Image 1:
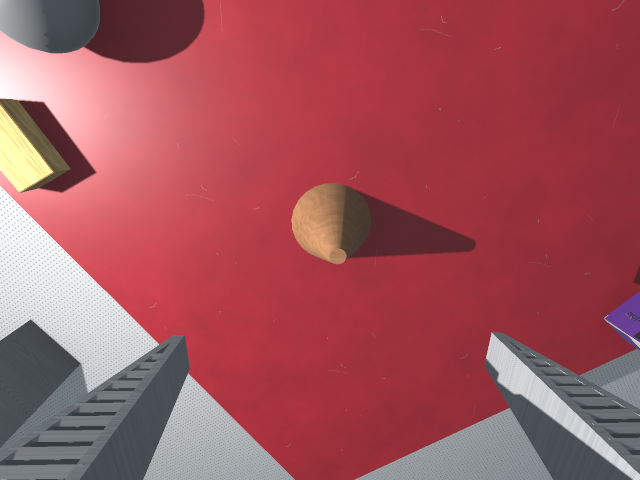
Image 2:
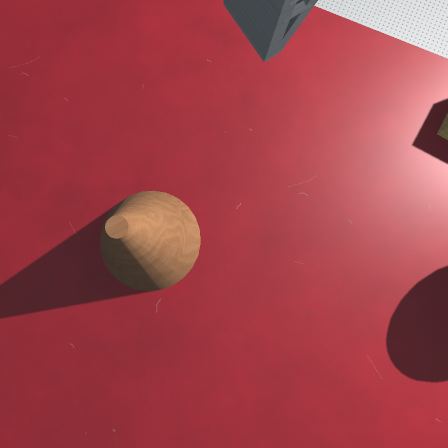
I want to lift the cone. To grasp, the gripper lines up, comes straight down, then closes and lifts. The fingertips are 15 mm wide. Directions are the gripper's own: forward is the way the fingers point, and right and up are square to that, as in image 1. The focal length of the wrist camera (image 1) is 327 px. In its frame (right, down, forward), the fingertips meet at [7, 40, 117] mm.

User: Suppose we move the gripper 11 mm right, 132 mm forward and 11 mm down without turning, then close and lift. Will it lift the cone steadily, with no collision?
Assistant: Yes

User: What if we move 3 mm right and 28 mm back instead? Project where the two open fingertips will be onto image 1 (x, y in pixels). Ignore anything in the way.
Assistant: [161, 420] and [549, 415]

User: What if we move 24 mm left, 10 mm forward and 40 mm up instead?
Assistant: [110, 236] and [426, 237]

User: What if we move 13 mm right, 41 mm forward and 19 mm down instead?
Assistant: [248, 328] and [464, 326]

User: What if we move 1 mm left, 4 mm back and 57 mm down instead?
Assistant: [199, 474] and [463, 470]

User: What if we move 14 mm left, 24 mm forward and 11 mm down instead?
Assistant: [177, 335] and [424, 334]

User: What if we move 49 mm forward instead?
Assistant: [223, 286] and [438, 285]
